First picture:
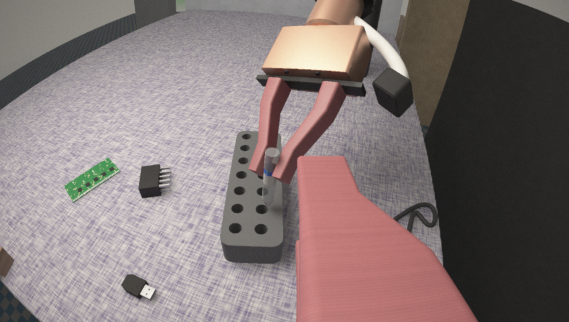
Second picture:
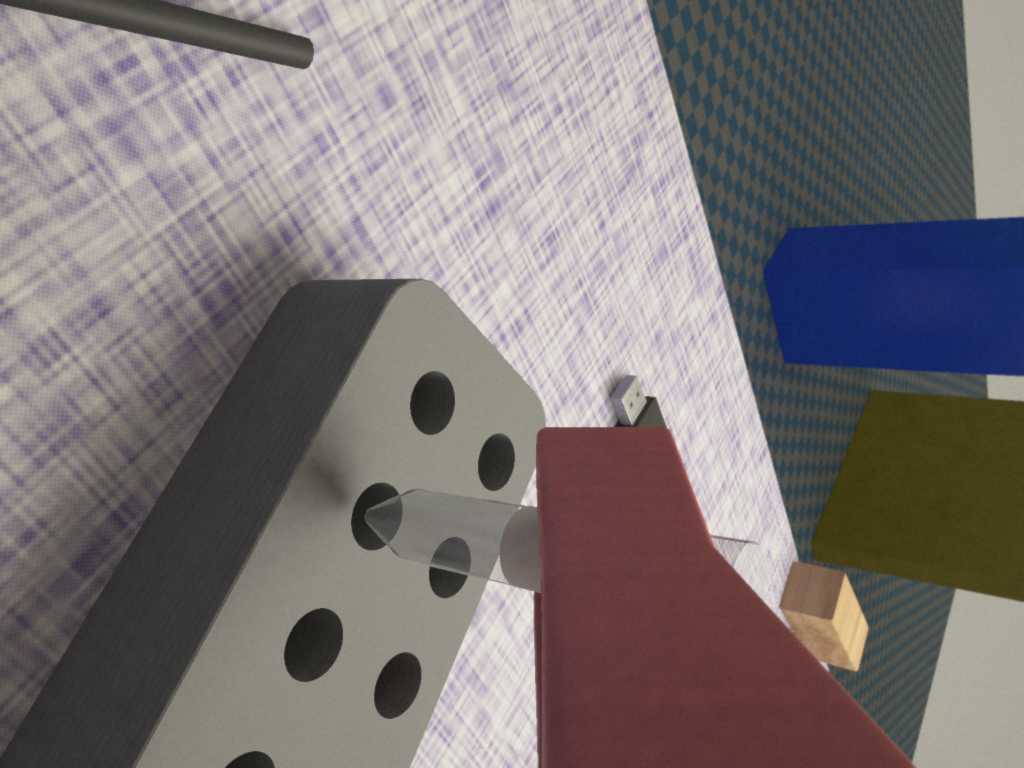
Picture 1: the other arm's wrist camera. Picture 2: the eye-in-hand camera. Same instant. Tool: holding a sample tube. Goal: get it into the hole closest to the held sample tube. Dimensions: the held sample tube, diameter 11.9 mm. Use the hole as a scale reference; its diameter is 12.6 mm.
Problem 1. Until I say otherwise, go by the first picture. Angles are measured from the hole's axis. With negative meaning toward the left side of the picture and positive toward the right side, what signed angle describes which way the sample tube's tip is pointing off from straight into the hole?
-2°

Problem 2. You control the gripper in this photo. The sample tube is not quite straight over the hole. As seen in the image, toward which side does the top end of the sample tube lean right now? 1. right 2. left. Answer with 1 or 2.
1

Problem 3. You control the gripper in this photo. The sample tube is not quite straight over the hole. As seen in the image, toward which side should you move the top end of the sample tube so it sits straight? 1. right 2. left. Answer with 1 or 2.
2

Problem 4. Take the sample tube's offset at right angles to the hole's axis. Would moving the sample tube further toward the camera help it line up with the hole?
Yes

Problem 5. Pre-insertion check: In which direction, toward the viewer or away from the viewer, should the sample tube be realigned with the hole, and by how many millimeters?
Toward the viewer, 1.7 mm

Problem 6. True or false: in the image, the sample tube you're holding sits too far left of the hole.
False

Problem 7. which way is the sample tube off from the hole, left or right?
right
